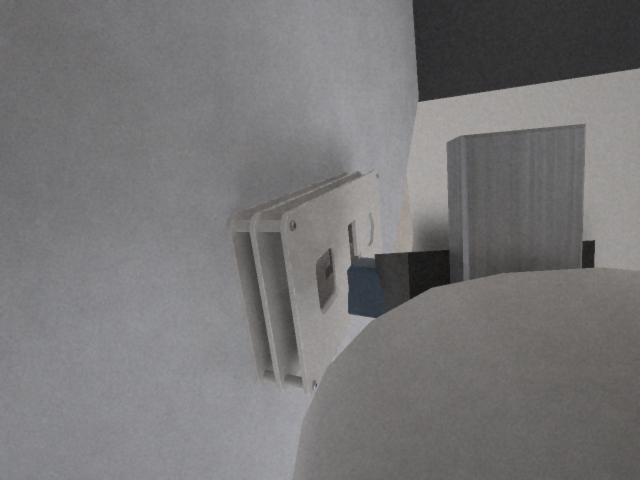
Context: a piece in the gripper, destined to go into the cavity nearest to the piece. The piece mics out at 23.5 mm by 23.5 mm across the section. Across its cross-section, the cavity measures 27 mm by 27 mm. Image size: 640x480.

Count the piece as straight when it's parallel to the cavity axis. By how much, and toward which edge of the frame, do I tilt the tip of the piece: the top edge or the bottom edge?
3° toward the bottom edge
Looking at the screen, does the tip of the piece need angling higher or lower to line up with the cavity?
Lower
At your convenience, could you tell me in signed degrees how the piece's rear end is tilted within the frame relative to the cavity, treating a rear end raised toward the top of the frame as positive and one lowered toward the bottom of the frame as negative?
-3°
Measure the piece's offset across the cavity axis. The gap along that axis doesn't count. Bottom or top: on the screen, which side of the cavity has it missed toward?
bottom
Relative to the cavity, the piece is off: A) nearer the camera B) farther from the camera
A
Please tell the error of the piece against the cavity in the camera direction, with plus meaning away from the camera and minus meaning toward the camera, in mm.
-4.9 mm
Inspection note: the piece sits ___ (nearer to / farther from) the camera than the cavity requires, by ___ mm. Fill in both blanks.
Nearer to, 4.9 mm
